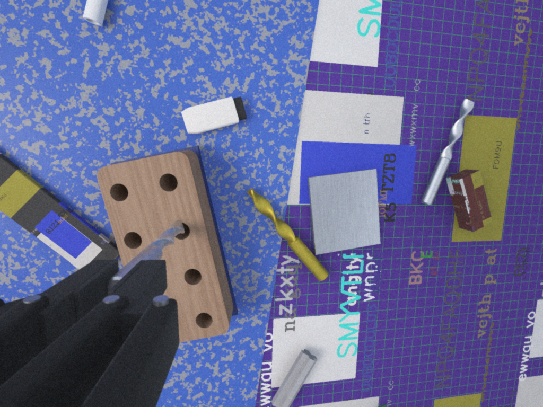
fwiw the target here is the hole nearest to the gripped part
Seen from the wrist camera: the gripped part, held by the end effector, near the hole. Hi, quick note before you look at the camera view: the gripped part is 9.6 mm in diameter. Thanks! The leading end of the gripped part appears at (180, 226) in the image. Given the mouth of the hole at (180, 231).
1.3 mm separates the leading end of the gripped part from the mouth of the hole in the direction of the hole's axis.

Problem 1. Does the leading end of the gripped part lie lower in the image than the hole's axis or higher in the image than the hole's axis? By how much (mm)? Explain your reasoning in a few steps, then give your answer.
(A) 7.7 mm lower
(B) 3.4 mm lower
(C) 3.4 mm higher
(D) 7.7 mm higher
Leading end at (180, 226), hole at (180, 231)
Gap along the axis ≈ 1.3 mm
Pushed straight in, it lands at (180, 226)
Its miss has a component of 5.0 px toward the top of the picture
Scale that way ≈ 1.45 px/mm
Offset = 5.0 / 1.45 = 3.4 mm
Final answer: C
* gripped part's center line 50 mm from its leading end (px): (155, 251)
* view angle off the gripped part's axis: 21°
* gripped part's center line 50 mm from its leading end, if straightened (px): (155, 251)
